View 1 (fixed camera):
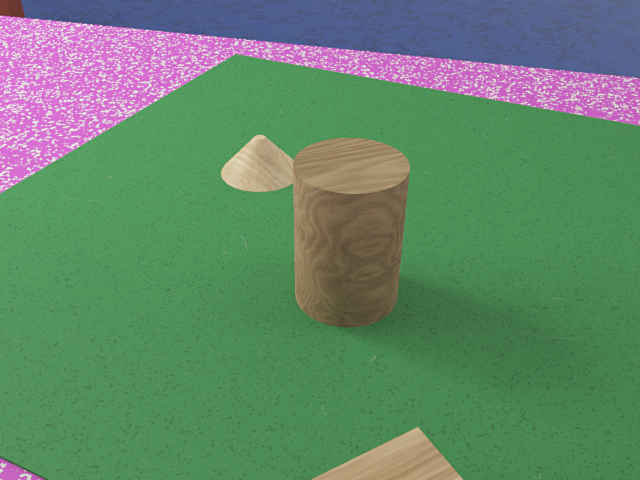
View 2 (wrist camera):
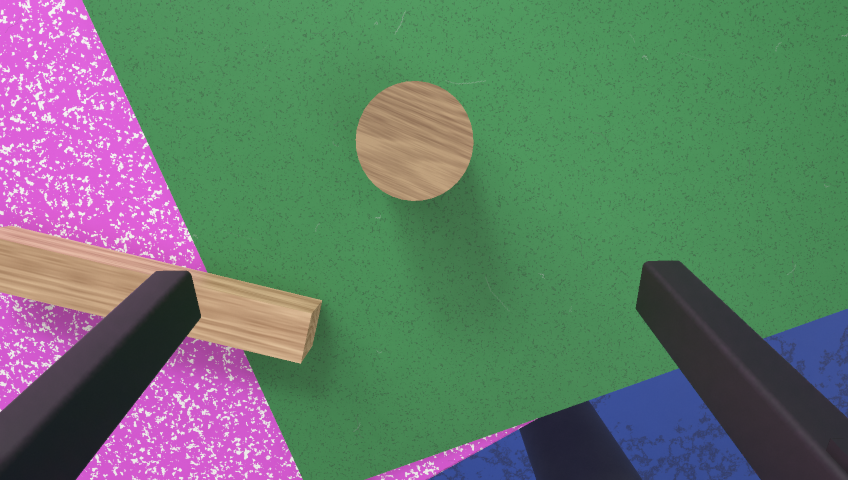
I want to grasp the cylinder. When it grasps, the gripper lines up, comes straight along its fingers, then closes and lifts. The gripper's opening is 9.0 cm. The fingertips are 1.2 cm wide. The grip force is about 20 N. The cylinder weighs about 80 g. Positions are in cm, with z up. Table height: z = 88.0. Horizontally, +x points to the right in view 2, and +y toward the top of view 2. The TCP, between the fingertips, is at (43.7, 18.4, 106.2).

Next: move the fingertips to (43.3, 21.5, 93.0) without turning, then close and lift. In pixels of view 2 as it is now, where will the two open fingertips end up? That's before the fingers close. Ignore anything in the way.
(317, 155) and (513, 151)

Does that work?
Yes.
